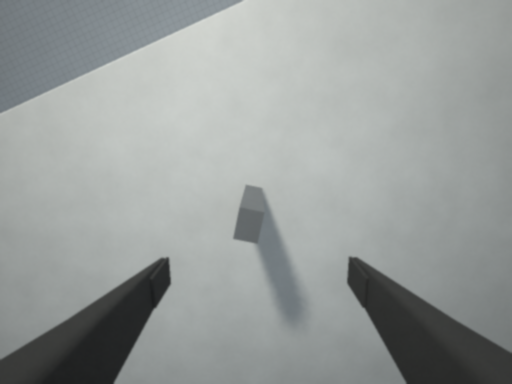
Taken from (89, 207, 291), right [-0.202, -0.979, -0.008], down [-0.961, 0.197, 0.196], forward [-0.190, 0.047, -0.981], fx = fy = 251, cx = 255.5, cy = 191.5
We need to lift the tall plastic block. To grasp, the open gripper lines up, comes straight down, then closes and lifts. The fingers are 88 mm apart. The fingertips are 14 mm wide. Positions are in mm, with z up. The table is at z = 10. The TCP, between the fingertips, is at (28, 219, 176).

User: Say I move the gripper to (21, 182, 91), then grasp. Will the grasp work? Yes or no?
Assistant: No
